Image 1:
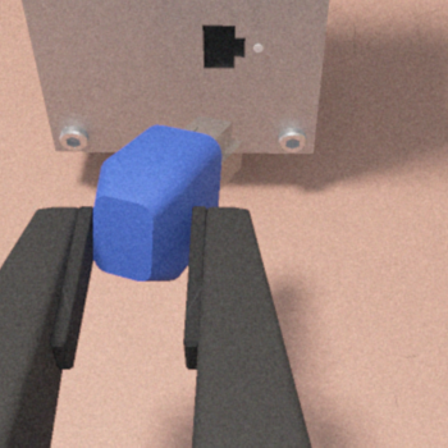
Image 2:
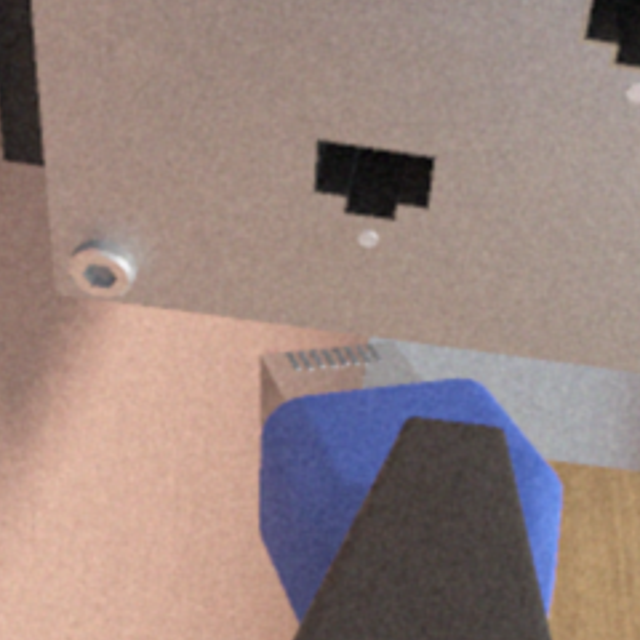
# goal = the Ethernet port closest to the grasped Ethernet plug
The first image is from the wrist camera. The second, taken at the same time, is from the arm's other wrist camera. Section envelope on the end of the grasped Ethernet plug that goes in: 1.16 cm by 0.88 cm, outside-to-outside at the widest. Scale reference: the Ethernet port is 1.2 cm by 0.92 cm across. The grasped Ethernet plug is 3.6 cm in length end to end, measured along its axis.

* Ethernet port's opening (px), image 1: (219, 47)
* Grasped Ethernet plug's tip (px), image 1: (214, 147)
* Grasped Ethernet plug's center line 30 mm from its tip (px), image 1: (140, 221)
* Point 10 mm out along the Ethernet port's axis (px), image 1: (217, 77)
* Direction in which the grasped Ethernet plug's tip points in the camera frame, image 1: [0.33, -0.26, 0.91]
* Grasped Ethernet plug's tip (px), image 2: (326, 380)
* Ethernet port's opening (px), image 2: (373, 174)
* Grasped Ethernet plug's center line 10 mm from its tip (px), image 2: (358, 433)
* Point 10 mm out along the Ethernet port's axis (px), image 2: (359, 236)
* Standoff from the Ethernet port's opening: 29.9 mm
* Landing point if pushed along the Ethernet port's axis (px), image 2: (373, 173)
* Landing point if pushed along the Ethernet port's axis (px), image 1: (218, 47)
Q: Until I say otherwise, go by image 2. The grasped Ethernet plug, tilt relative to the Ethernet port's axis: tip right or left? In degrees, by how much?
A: Left, 20 deg
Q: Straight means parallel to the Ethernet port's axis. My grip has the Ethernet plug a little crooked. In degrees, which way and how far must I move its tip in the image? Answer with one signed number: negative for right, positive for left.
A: -20°
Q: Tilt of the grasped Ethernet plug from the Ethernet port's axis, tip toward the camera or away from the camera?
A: Away
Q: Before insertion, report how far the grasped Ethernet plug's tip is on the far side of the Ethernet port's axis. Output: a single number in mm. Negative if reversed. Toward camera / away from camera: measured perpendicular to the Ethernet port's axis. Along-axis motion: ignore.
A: -0.1
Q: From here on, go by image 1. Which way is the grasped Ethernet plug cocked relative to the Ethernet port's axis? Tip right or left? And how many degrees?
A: Right, 20 deg
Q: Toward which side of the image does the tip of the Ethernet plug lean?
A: Right
